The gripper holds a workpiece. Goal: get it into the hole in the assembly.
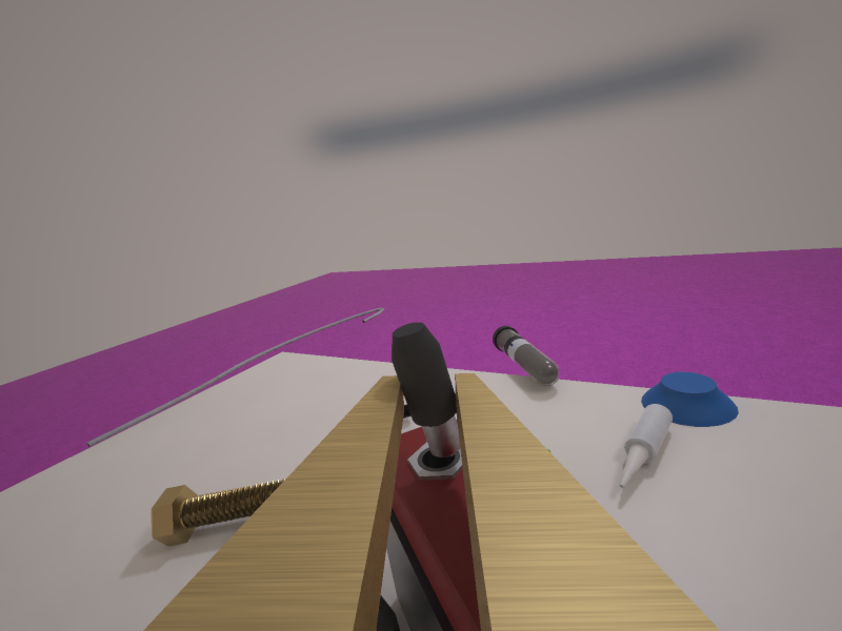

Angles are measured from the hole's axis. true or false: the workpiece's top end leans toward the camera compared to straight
true
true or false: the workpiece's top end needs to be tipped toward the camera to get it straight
false
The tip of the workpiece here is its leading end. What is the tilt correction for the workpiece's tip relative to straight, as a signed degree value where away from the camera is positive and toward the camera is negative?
-2°
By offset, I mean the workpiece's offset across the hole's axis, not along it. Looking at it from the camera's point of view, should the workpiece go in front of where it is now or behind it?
behind
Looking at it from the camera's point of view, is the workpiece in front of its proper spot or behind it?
front
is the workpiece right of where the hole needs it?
yes
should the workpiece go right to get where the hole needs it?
no
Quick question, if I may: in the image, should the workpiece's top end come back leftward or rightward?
It should come back 8° rightward.
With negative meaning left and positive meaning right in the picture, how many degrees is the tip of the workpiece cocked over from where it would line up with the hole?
8°
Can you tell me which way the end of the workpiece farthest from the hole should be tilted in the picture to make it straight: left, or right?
Right
